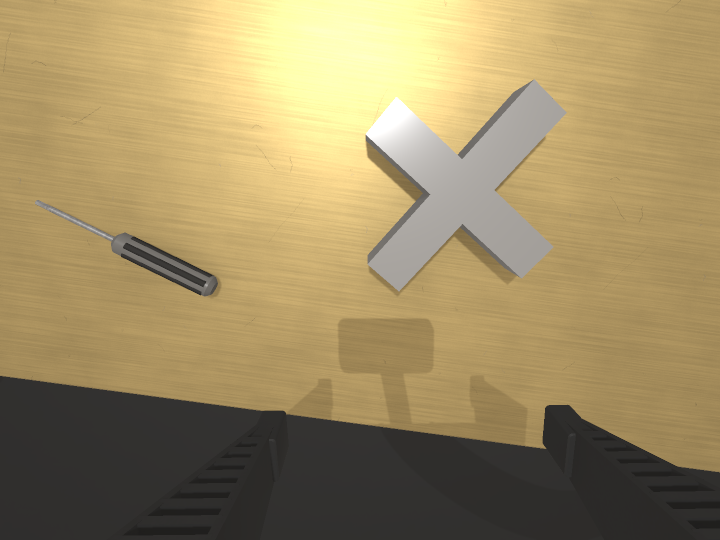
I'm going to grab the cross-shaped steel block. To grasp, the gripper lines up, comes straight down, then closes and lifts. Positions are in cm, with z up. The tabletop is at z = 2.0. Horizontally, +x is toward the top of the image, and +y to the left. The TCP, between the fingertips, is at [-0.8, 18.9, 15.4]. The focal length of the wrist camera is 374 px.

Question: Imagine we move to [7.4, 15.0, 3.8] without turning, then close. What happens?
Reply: It's held firmly, and lifts cleanly.

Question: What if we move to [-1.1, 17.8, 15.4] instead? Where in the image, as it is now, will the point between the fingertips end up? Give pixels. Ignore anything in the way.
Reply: [442, 434]

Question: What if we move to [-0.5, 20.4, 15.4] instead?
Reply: [376, 418]

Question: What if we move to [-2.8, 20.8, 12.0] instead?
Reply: [365, 418]

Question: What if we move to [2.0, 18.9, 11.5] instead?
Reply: [406, 320]

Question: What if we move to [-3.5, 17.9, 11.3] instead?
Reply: [423, 422]

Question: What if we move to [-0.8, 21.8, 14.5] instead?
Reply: [340, 411]

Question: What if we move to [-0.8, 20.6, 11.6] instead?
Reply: [370, 376]
